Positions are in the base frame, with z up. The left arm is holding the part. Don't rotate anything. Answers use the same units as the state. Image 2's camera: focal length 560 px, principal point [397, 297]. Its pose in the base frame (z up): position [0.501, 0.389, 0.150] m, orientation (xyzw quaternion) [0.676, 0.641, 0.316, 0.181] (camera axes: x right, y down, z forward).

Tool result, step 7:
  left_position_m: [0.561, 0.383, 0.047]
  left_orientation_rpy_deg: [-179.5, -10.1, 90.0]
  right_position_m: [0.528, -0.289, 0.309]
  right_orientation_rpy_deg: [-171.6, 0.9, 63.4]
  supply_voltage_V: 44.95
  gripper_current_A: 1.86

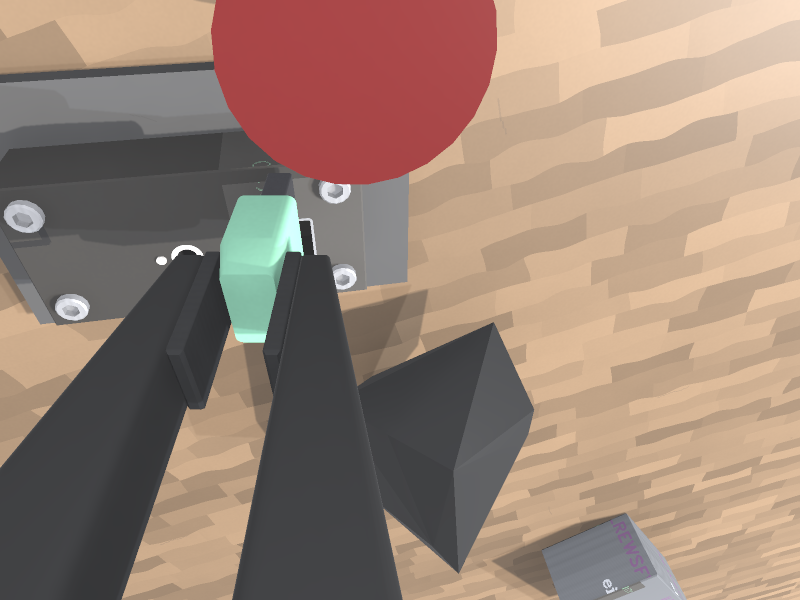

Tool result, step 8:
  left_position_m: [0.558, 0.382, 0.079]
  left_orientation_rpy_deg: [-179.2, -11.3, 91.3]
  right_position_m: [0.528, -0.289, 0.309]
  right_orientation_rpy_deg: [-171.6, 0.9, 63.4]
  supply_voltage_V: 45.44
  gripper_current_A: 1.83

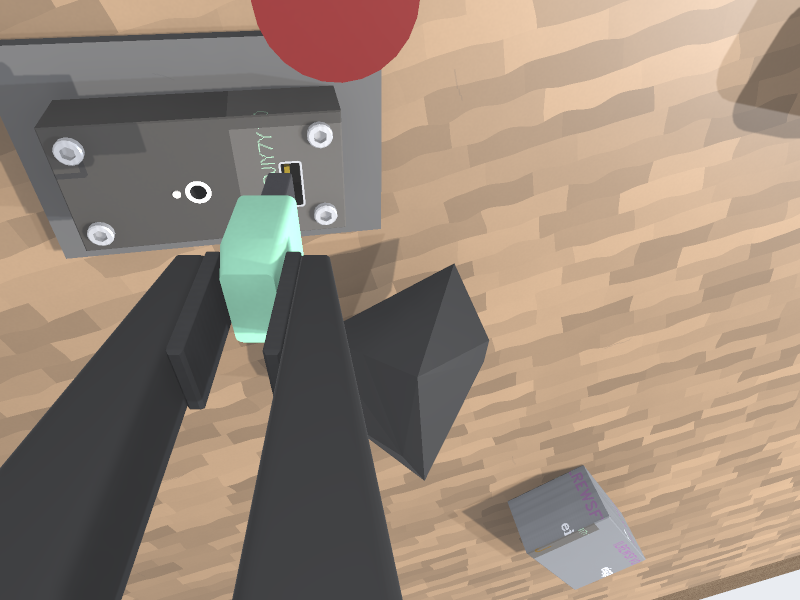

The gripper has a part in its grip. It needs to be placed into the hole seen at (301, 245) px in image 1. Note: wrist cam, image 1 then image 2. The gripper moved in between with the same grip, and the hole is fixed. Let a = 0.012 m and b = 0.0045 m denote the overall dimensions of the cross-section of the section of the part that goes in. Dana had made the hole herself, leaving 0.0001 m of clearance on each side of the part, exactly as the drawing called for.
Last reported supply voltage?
45.44 V
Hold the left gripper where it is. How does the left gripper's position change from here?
[0.000, 0.000, 0.000]
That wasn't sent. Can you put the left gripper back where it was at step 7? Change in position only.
[0.003, 0.001, -0.032]
